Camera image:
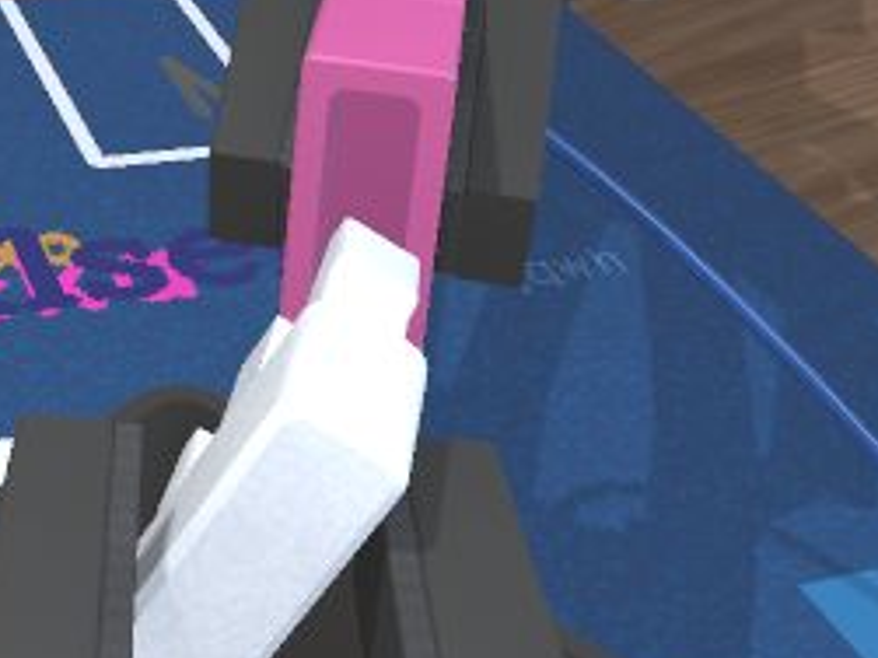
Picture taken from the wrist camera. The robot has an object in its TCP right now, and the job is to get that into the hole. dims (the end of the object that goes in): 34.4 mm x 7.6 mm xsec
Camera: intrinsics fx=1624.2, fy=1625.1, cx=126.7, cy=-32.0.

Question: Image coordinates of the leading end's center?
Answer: [296, 360]

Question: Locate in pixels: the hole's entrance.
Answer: [358, 251]

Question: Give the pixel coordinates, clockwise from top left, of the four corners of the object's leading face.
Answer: [347, 215], [423, 262], [250, 493], [181, 450]

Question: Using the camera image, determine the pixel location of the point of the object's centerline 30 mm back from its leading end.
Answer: [226, 588]

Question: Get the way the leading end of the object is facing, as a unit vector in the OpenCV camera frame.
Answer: [0.27, -0.34, 0.90]

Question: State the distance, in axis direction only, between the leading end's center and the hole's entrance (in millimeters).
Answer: 21 mm

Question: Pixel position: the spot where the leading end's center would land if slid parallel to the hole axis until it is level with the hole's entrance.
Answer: [324, 244]

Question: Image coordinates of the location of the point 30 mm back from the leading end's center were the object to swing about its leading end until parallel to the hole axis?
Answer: [242, 590]

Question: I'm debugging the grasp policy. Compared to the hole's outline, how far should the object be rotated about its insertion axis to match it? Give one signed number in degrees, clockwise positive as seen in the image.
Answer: -25.1°

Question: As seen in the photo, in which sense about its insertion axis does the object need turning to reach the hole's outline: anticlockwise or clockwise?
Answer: anticlockwise

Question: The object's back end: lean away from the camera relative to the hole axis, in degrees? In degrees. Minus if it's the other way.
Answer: 0.3

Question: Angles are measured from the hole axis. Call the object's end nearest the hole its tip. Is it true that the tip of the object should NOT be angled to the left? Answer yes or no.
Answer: no

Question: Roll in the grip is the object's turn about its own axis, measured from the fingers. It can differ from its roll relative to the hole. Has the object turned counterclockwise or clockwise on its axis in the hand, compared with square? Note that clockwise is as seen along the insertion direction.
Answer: clockwise
